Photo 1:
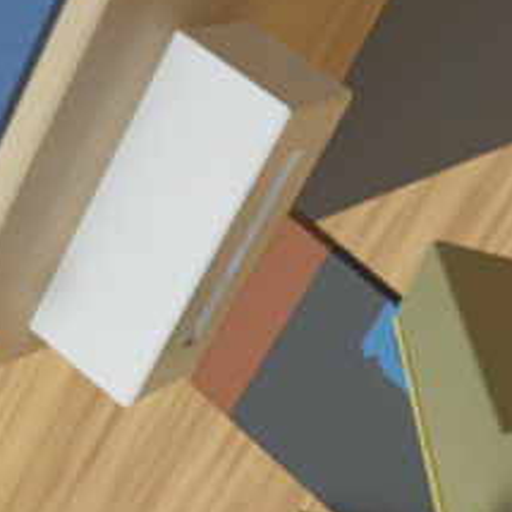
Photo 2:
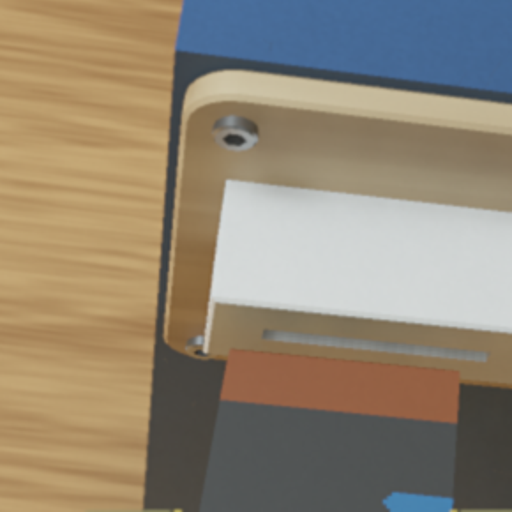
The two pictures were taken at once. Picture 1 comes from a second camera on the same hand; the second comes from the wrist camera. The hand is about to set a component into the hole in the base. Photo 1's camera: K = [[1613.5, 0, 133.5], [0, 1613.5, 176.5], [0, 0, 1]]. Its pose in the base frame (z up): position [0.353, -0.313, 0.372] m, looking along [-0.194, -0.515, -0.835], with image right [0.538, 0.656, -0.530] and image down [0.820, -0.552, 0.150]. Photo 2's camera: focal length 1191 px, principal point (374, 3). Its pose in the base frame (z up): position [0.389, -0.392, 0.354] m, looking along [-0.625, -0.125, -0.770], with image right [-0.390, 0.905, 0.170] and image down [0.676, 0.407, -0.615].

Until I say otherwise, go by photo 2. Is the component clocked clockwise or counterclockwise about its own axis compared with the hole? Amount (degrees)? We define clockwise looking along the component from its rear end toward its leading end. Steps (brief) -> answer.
Across its leading end, its midline runs from (230, 351) to (459, 374)
Matched to the hole, that would run from (230, 343) to (456, 381)
So it's rolled about 10° counterclockwise
=> 10 degrees counterclockwise

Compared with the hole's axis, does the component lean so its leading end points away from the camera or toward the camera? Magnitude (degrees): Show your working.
If it were straight, the component would be seen about 68° from end-on
It's seen about 67° from end-on
Its rear end leans 68 - 67 = 1° toward the camera, so its leading end points away from the camera
=> 1 degree away

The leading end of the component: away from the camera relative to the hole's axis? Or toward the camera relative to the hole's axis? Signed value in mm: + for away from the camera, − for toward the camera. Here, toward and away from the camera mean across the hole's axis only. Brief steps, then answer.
Photo 2: leading end at (344, 362), hole at (376, 345)
Photo 1: leading end at (240, 298), hole at (240, 252)
Let g be the gap along the axis, d the offset away from photo 2's camera, and s the offset to the right in photo 2
s ≈ -3.3 mm
In photo 2 it looks 1.8 mm out along the axis: 0.92 g + 0.39 d + 0.01 s = 1.8
In photo 1 it looks 3.6 mm across the axis (down is positive): -0.56 d - 0.83 s = 3.6
Solving: g = 2.6 mm, d = -1.5 mm
=> -1.5

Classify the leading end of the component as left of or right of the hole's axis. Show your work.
Leading end at (344, 362), hole at (376, 345)
Gap along the axis ≈ 2.6 mm
Pushed straight in, it lands at (345, 338)
Its miss has a component of 31.3 px left
Scale that way ≈ 9.42 px/mm
Offset = 31.3 / 9.42 = 3.3 mm
=> left

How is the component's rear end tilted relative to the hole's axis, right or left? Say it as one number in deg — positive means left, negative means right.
+4

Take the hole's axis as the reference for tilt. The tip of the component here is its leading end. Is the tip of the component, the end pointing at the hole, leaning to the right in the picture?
Yes

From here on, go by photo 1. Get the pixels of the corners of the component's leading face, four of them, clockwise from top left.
(285, 213), (297, 207), (199, 374), (187, 382)

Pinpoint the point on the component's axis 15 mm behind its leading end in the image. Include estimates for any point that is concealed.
(354, 398)

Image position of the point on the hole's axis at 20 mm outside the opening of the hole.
(401, 374)

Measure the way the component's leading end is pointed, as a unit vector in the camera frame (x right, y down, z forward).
[-0.71, -0.62, 0.34]

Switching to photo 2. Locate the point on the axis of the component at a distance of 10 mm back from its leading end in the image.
(332, 459)

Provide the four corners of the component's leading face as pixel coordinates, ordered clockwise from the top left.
(229, 347), (459, 370), (458, 378), (231, 356)

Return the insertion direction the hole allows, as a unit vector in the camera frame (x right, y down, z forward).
[0.03, -0.78, 0.63]

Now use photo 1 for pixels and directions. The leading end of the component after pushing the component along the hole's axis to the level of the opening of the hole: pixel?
(220, 282)
